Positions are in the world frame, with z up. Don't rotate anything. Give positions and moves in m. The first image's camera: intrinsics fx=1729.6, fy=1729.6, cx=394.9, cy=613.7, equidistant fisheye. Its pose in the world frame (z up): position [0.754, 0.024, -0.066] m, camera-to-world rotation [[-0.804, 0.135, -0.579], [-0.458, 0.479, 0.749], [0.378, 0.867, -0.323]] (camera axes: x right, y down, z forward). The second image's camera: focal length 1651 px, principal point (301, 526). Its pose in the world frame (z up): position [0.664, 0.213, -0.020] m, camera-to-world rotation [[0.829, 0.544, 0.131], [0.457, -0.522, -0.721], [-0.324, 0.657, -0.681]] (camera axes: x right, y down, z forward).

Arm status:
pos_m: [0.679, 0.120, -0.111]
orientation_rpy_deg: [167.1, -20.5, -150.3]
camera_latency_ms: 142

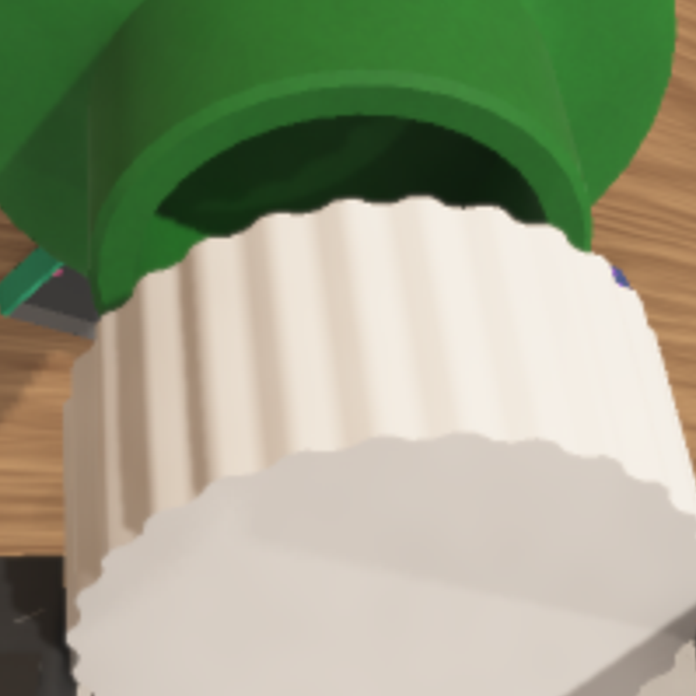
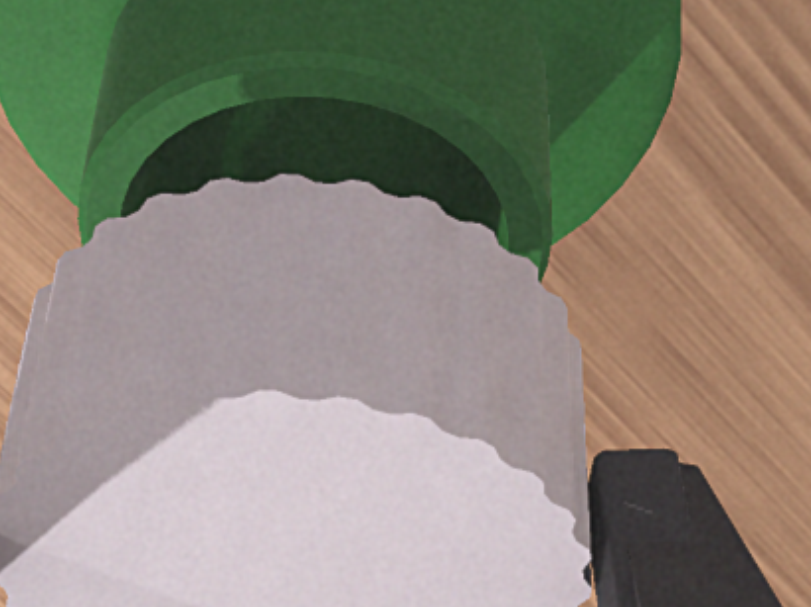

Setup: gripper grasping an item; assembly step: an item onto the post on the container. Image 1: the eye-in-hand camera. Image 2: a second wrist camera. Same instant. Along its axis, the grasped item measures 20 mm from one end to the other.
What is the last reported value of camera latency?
142 ms
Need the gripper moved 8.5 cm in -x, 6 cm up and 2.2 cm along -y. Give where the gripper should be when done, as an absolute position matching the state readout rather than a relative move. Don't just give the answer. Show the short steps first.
Now at [0.679, 0.120, -0.111]
Move by [-0.085, -0.022, 0.060]
x: 0.679 - 0.085 = 0.594
y: 0.120 - 0.022 = 0.098
z: -0.111 + 0.060 = -0.051
Answer: [0.594, 0.098, -0.051]
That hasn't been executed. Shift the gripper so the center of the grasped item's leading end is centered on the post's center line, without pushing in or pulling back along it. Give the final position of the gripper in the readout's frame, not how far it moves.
[0.679, 0.120, -0.111]
